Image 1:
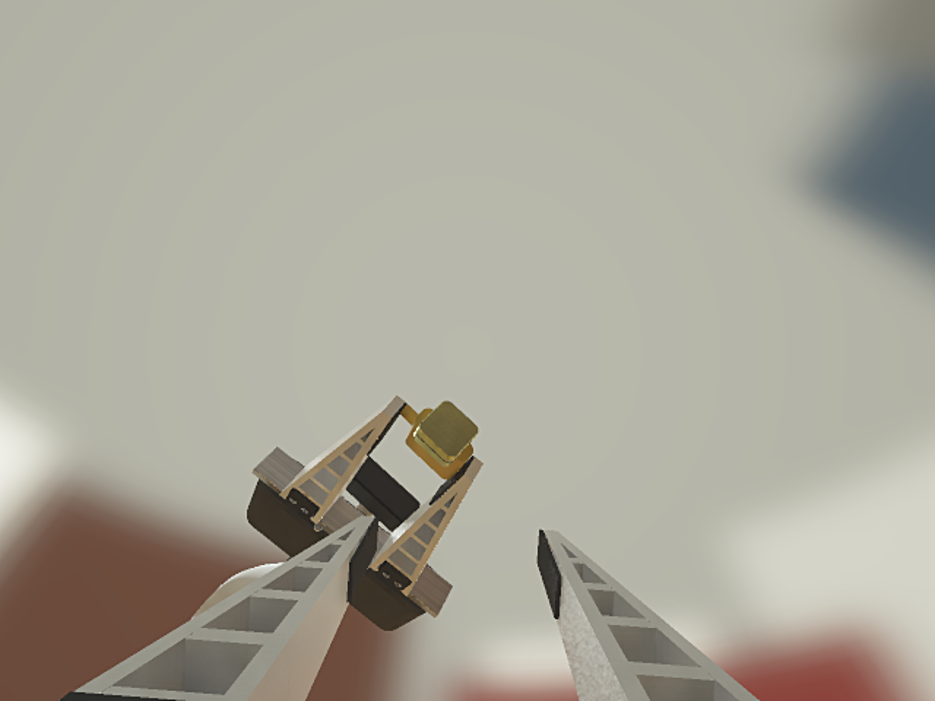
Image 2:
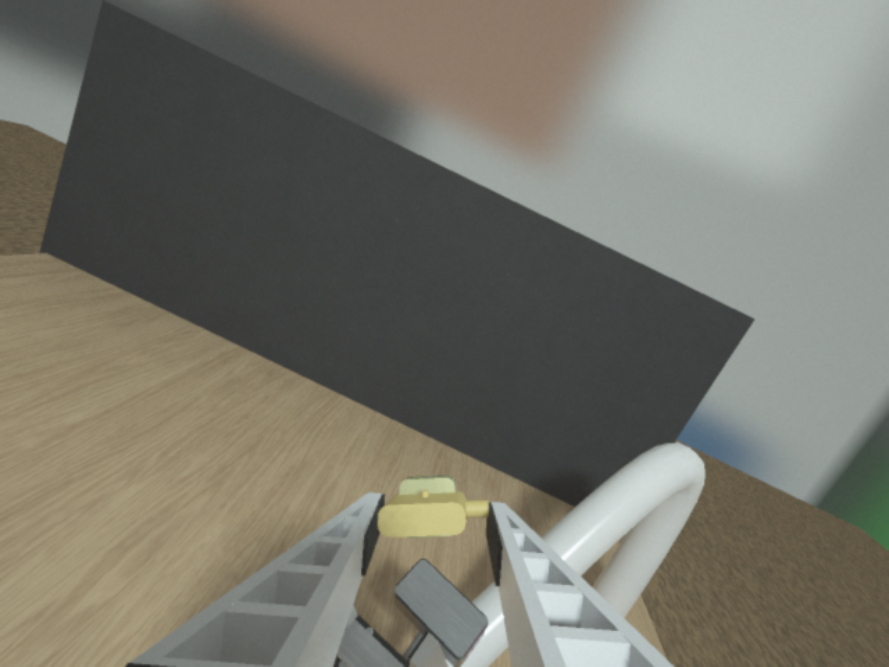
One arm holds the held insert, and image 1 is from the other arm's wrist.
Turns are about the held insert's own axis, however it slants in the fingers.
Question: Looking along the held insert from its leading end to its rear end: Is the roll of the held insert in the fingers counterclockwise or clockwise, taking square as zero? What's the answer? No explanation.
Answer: clockwise
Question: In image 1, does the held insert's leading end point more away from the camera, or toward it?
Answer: toward
